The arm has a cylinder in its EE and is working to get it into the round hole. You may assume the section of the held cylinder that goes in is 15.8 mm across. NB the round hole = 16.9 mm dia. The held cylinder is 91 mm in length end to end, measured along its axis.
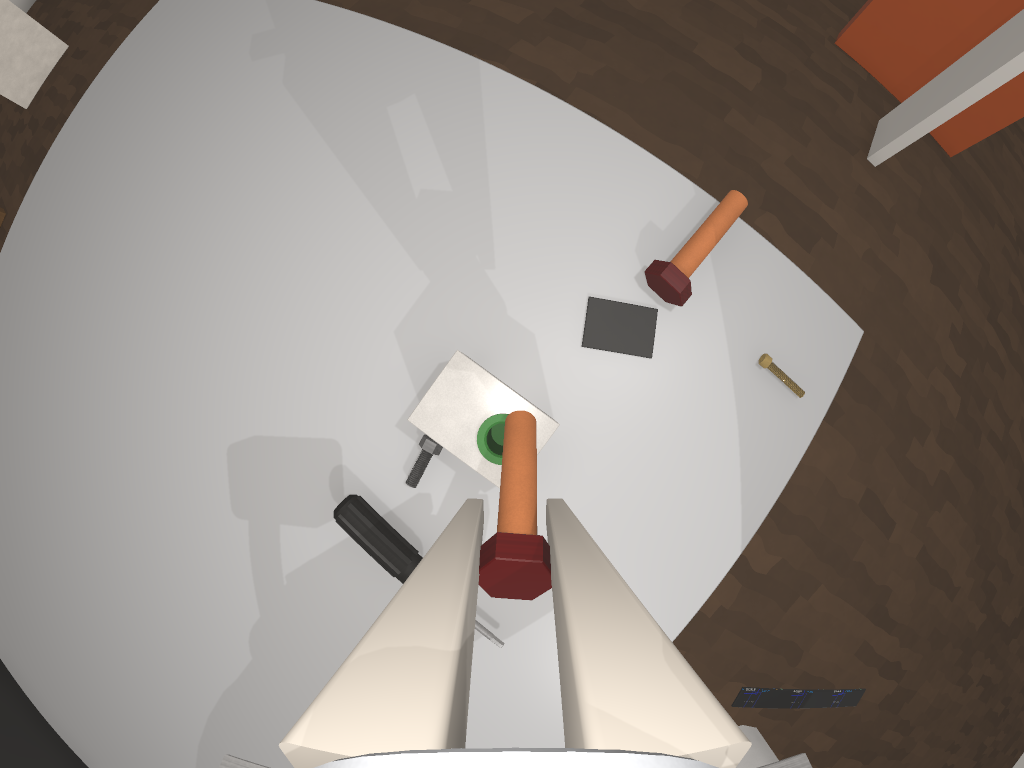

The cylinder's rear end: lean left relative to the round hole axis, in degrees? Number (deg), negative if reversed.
1

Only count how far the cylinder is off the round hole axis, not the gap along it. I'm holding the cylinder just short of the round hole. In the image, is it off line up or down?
up

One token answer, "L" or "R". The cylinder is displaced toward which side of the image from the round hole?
R

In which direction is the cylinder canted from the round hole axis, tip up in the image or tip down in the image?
Up

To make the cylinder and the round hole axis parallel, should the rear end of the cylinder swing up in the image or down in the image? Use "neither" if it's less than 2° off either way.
Up

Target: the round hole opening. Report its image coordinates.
(502, 439)

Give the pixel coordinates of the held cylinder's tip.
(520, 422)

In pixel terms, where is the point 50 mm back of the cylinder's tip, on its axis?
(518, 497)

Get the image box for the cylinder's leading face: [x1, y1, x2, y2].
[505, 410, 536, 434]

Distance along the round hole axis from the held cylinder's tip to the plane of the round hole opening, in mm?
Can't tell exactly from nearly end-on: about 0 to 23 mm. A side view would settle it.

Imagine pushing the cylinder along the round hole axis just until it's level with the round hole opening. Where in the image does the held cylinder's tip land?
(520, 421)

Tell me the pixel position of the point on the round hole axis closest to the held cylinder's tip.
(502, 441)
